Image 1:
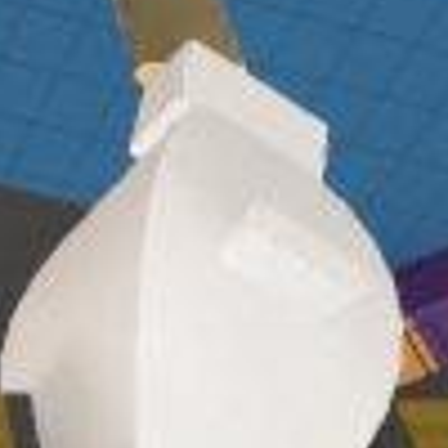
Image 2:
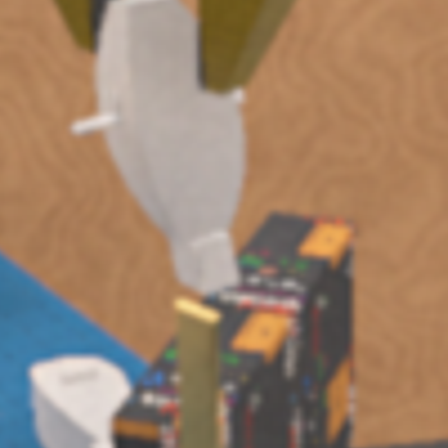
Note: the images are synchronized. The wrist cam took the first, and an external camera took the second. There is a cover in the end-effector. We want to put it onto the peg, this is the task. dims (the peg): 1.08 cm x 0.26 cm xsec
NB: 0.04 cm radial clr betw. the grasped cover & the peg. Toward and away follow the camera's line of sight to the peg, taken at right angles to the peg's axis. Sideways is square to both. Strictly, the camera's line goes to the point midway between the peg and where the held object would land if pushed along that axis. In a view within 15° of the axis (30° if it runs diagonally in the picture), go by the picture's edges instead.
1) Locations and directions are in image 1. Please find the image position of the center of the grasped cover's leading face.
(235, 107)
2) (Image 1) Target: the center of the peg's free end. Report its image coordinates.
(191, 74)
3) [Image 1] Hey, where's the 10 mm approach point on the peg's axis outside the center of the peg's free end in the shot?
(211, 137)
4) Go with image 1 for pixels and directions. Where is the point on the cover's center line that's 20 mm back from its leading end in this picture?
(213, 235)
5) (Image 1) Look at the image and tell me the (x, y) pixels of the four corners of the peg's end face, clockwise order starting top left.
(139, 61), (249, 64), (242, 86), (133, 84)
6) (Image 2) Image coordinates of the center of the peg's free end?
(197, 310)
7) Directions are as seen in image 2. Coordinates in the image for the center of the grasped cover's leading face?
(209, 283)
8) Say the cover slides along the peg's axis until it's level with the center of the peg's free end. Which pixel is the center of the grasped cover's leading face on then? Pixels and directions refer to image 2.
(210, 312)
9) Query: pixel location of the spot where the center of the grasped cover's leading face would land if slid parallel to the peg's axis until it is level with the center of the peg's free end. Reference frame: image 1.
(221, 66)
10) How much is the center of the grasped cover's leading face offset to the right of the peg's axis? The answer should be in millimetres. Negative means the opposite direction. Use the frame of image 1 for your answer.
2.8
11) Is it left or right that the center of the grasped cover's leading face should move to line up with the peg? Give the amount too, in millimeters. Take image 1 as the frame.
2.8 mm left
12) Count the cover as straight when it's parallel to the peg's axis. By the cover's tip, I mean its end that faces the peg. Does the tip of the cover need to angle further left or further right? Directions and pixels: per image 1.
Further left
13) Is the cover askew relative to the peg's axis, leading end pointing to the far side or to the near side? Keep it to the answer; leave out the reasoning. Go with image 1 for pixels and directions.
Far side
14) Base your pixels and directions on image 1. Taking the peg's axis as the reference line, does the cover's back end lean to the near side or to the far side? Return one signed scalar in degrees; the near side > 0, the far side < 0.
9
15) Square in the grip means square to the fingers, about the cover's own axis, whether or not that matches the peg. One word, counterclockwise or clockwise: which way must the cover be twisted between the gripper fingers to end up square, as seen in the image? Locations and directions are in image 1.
counterclockwise
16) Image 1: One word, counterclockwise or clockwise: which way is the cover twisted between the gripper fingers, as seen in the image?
clockwise
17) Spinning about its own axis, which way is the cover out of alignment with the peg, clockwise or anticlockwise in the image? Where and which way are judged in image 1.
It's out clockwise.
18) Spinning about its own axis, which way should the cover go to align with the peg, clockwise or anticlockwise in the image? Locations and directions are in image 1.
It should go anticlockwise.
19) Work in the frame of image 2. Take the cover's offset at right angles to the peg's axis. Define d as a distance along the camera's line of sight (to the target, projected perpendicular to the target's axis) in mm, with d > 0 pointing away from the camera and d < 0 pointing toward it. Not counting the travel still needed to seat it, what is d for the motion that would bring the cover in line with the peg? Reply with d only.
1.2
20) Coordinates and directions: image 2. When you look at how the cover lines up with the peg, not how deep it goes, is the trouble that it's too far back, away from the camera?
No
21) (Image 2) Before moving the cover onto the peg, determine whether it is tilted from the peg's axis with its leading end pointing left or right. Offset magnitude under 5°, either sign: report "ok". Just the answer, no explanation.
Right
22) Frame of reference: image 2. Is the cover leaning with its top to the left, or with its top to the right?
Top to the left
